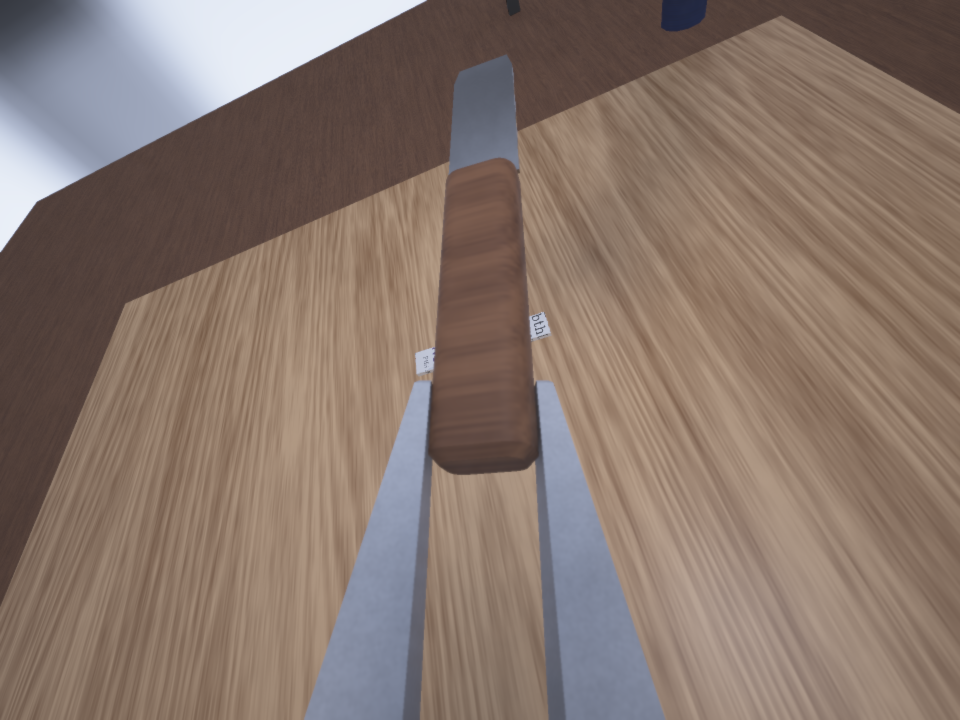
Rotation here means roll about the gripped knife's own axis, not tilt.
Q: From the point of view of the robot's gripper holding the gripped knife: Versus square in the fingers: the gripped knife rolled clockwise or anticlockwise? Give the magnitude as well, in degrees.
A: Anticlockwise, 17°
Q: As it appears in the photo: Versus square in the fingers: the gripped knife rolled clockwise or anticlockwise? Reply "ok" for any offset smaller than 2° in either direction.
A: Anticlockwise
